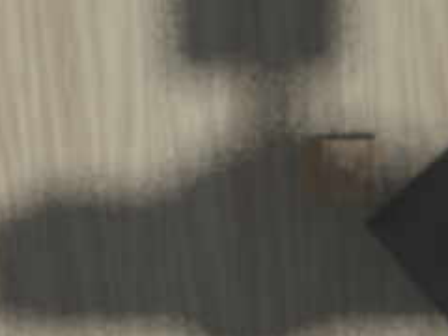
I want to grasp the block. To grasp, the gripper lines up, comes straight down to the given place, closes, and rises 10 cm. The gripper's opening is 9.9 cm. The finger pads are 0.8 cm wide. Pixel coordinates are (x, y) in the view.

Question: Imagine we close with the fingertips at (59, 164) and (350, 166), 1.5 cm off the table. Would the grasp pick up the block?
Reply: No.
